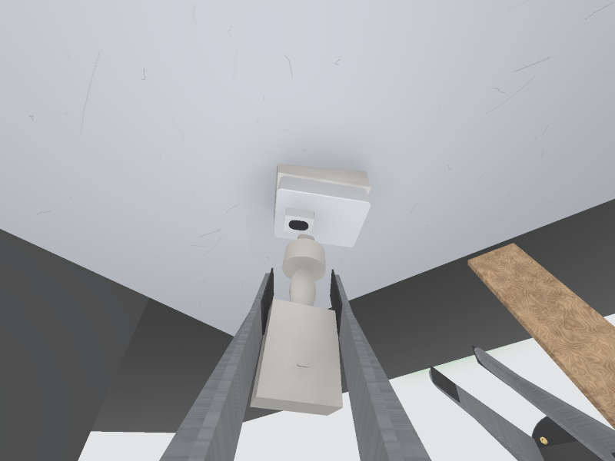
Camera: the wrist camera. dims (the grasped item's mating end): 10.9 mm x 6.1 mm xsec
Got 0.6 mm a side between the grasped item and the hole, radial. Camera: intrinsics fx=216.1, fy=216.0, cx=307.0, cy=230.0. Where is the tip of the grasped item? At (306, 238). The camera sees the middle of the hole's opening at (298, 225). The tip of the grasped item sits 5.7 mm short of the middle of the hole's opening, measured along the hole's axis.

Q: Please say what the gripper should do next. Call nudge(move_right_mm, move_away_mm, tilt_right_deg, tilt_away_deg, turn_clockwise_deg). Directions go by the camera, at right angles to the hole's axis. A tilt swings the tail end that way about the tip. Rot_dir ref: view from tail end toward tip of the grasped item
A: nudge(-5.3, -5.2, 0, 0, -8)

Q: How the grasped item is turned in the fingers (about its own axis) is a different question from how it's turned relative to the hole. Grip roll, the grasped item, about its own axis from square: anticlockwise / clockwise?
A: Clockwise

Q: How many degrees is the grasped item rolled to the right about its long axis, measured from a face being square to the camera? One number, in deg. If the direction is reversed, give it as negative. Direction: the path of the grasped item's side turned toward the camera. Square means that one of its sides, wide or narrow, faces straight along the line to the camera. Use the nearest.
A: 14

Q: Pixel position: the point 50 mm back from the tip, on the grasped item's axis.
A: (301, 312)

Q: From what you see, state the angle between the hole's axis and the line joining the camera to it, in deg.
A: 39°

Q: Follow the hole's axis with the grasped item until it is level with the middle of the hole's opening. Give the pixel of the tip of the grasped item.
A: (306, 232)

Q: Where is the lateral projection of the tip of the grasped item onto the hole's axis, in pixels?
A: (298, 231)

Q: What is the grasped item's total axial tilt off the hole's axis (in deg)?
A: 0°
